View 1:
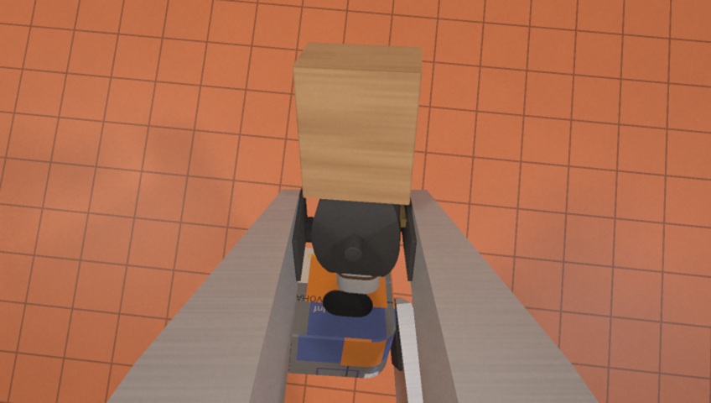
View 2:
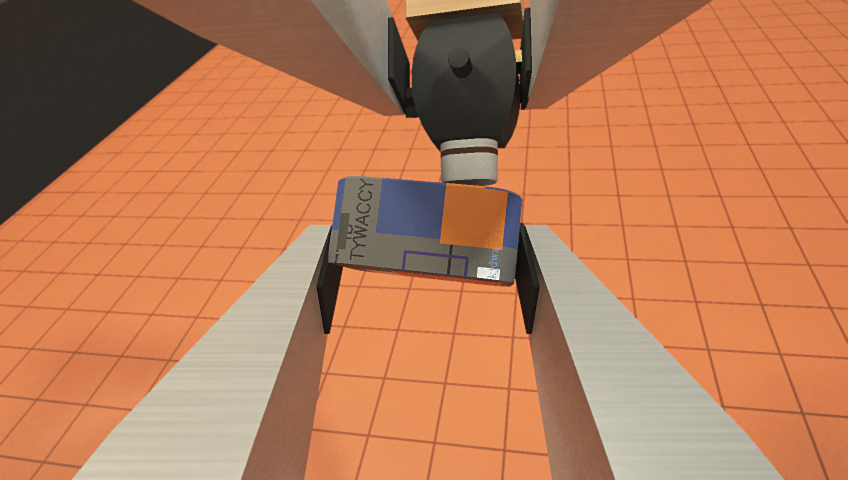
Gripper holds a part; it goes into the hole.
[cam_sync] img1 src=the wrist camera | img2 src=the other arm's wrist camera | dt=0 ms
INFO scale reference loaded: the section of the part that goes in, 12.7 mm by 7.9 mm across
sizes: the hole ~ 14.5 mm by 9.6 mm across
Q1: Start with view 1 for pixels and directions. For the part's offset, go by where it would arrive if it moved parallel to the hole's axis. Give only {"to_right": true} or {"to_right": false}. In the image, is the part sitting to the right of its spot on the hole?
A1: {"to_right": true}

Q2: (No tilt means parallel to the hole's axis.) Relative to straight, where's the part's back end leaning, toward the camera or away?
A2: It's leaning toward the camera.

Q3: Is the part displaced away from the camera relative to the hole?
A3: Yes

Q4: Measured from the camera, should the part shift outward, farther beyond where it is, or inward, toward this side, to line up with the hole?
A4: Inward

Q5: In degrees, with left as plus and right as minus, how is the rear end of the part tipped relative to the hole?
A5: +7°

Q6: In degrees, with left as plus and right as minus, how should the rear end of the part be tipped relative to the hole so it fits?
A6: -7°

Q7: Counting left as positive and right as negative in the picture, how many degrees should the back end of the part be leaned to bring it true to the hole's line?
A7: -7°

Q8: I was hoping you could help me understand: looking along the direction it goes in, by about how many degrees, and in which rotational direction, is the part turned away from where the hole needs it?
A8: 6° clockwise

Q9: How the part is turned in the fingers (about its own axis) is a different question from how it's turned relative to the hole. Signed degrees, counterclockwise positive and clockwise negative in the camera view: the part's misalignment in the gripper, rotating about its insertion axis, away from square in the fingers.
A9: -6°

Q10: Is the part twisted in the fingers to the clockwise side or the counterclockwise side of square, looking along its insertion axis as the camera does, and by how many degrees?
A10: the clockwise side, 6 degrees
